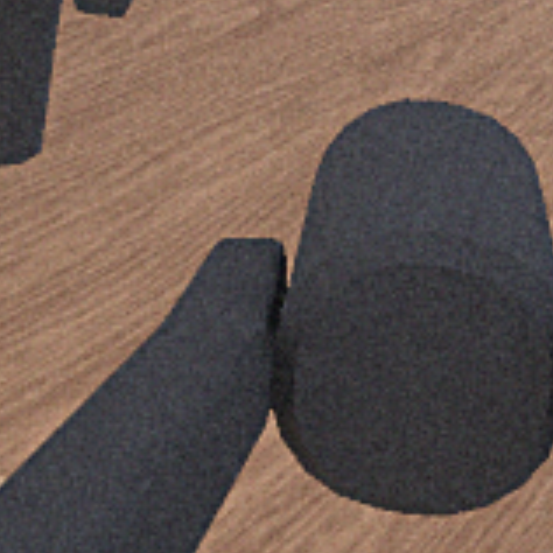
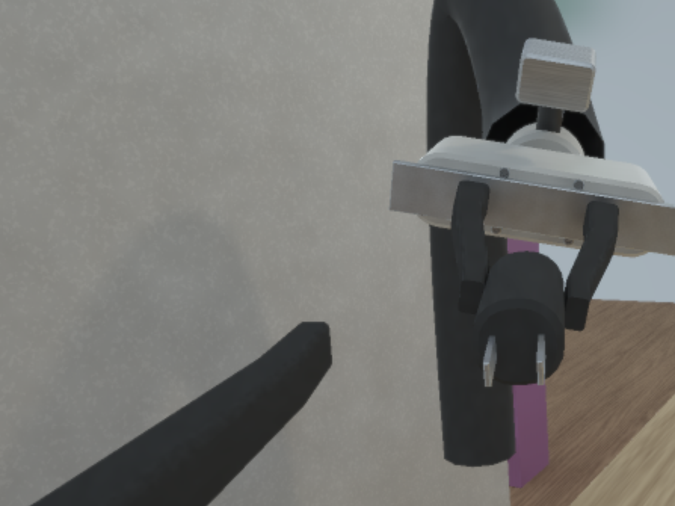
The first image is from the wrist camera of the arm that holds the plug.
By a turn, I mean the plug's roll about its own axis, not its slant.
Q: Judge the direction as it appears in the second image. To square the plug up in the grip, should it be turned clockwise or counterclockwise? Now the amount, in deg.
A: clockwise, 12°
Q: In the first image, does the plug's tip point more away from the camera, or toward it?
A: away
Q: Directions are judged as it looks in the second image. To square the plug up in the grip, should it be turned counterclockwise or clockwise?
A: clockwise
